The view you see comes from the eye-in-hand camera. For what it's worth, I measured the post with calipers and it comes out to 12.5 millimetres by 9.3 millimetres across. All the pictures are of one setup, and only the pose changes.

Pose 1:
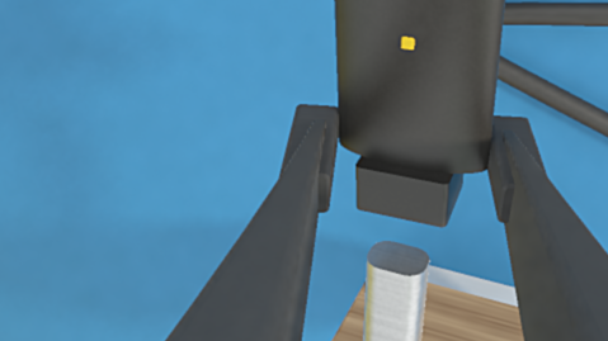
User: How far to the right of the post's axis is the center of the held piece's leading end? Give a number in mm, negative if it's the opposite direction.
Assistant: 1.6

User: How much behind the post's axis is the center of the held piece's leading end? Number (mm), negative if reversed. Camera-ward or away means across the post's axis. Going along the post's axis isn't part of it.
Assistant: 5.5

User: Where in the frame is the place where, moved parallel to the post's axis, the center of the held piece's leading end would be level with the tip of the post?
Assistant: [407, 241]

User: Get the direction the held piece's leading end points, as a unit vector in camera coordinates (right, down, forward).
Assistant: [-0.01, 0.83, 0.55]

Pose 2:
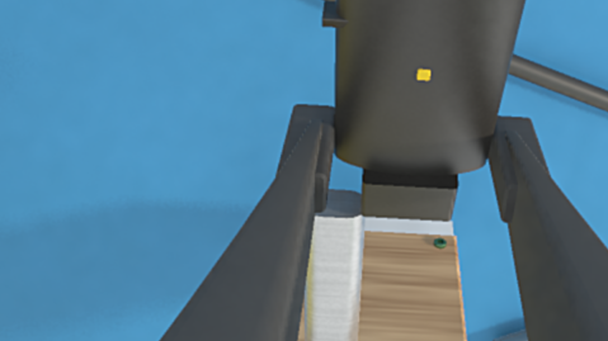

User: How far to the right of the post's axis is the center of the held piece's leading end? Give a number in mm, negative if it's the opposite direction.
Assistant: 14.3

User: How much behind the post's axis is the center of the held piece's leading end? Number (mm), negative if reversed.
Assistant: 2.3

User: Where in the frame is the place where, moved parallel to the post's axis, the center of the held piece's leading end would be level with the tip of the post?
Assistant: [405, 200]

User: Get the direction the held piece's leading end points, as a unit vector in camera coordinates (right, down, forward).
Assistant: [-0.06, 0.68, 0.73]

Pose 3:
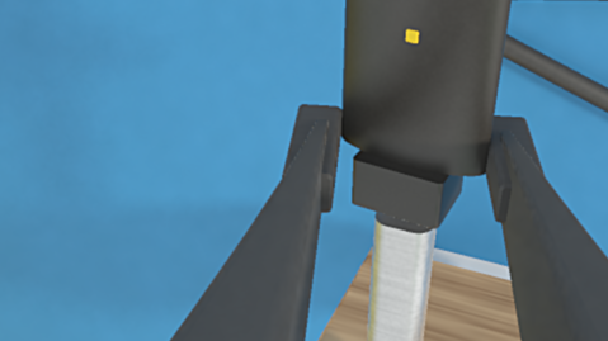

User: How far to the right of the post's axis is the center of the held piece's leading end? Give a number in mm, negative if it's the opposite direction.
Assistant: -0.1

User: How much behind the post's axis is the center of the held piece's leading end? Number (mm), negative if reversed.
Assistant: 0.0

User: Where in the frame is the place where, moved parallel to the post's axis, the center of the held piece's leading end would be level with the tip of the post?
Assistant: [405, 217]

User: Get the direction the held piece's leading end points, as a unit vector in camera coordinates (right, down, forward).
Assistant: [-0.06, 0.86, 0.51]

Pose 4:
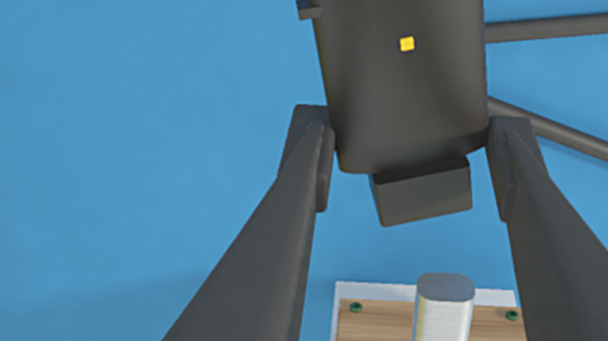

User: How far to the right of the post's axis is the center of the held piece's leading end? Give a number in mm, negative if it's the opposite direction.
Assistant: -7.6

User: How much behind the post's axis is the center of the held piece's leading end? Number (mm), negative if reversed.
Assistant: 1.2

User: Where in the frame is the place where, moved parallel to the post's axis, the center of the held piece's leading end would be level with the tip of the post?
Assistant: [411, 278]

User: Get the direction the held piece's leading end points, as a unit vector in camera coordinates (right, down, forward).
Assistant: [0.11, 0.83, 0.55]

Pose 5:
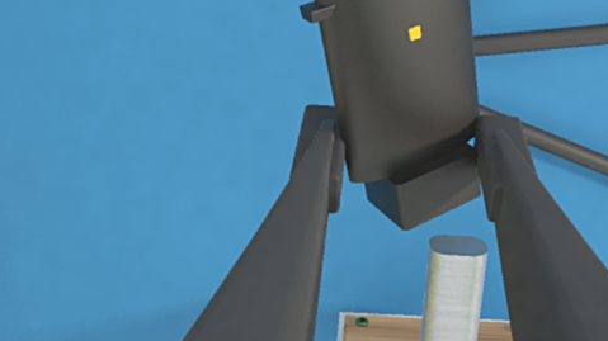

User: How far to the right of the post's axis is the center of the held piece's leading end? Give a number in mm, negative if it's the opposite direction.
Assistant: -8.1

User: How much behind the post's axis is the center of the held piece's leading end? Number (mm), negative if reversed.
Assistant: -6.8

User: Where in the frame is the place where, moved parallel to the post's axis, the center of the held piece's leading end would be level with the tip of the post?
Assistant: [418, 256]

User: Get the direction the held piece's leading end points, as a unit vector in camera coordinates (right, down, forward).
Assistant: [0.14, 0.87, 0.48]

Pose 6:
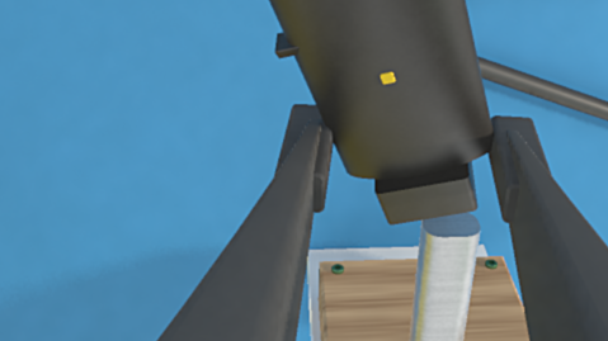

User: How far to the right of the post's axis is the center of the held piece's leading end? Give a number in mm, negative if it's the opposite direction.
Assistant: -5.2

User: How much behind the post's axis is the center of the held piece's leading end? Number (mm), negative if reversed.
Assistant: -2.9

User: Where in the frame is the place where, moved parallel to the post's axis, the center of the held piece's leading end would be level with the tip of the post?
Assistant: [426, 228]

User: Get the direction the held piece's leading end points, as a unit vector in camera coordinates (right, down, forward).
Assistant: [0.24, 0.66, 0.71]

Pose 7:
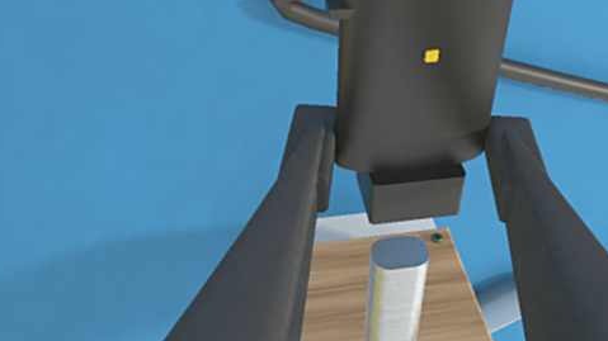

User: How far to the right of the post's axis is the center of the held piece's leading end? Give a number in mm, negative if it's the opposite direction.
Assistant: 0.0

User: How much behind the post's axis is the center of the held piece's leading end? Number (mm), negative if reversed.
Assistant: 0.0

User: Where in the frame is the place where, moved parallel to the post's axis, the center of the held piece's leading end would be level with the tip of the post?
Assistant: [399, 252]

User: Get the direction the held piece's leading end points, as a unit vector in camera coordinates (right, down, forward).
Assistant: [-0.07, 0.77, 0.63]

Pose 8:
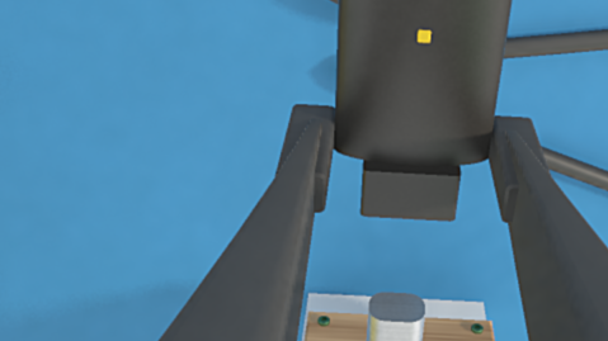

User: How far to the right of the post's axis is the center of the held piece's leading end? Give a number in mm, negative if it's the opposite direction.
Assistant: 0.0

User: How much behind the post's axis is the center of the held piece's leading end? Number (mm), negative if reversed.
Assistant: 0.0

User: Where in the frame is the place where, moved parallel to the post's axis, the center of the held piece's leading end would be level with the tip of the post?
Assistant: [397, 306]

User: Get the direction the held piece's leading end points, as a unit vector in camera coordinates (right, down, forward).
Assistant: [-0.06, 0.87, 0.49]
